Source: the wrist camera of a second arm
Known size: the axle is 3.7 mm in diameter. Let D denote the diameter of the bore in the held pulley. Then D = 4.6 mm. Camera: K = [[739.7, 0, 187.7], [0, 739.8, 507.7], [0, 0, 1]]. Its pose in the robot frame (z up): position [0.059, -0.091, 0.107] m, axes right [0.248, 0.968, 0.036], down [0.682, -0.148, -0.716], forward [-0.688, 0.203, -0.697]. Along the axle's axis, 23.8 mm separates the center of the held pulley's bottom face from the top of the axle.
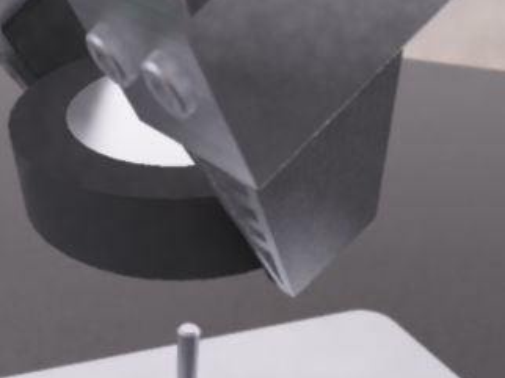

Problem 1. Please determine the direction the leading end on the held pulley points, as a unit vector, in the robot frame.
[-0.10, 0.10, -0.99]

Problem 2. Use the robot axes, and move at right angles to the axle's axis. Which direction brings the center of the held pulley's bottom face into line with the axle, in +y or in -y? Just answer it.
+y

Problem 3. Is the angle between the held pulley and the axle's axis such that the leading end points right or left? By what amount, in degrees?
Right, 4°

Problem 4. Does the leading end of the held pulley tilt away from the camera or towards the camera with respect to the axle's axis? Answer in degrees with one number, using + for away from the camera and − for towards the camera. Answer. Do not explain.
+7

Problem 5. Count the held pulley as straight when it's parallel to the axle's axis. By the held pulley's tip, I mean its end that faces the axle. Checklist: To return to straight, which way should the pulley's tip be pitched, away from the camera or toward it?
The tip should be pitched 7° toward the camera.

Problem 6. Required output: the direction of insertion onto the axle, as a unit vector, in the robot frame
[0.00, 0.00, -1.00]

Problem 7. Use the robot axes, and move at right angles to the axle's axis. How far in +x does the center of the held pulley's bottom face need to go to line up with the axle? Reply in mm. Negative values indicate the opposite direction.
-3

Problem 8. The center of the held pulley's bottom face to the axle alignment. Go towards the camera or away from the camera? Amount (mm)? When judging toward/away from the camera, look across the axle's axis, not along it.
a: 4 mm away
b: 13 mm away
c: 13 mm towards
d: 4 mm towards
a

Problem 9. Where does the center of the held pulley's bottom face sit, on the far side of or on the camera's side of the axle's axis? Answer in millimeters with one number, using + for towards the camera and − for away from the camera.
+4
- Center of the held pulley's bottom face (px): (187, 189)
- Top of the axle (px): (188, 328)
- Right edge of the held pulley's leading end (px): (350, 185)
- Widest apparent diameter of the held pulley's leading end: 325 px
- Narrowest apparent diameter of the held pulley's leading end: 167 px
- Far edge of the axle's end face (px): (189, 323)
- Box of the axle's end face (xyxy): [180, 323, 197, 332]
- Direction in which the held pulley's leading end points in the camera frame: [0.04, 0.62, 0.78]
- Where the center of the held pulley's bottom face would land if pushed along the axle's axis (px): (182, 340)
